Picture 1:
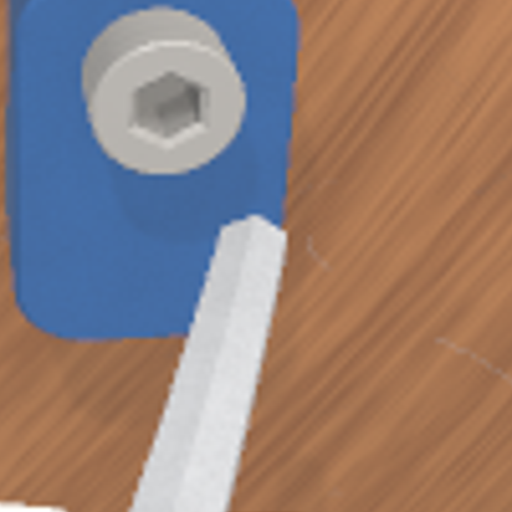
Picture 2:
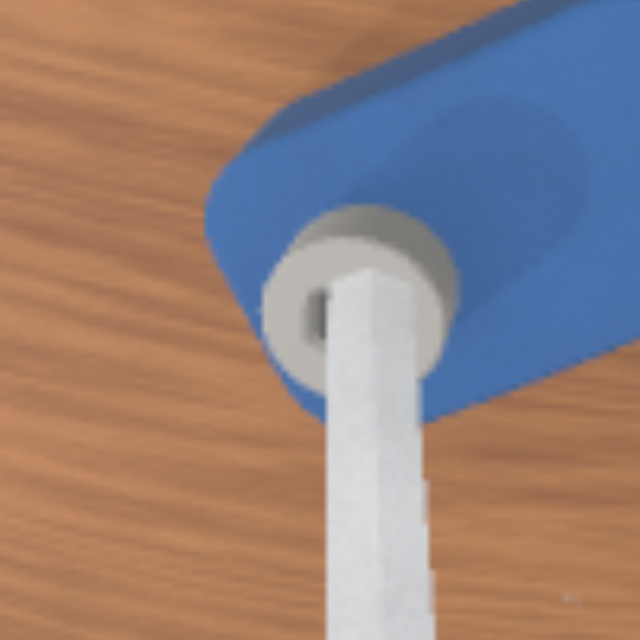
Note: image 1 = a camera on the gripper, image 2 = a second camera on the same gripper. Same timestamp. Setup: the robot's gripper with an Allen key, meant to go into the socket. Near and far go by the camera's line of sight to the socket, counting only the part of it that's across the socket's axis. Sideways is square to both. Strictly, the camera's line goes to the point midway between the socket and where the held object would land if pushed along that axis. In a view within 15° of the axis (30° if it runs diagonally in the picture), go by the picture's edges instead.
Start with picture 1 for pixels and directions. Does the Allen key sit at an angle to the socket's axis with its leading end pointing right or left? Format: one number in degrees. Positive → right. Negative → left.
19
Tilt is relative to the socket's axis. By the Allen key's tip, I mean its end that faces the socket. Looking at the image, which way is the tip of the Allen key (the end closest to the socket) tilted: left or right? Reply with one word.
right
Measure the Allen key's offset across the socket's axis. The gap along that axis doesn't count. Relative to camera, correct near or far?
Near
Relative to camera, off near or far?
Far
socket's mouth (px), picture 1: (169, 111)
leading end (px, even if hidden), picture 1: (254, 242)
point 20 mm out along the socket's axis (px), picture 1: (199, 192)
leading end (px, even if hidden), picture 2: (368, 298)
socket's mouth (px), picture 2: (352, 322)
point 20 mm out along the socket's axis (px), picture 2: (313, 403)
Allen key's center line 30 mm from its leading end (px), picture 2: (376, 542)
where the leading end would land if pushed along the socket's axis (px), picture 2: (398, 234)
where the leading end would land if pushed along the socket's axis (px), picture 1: (221, 167)
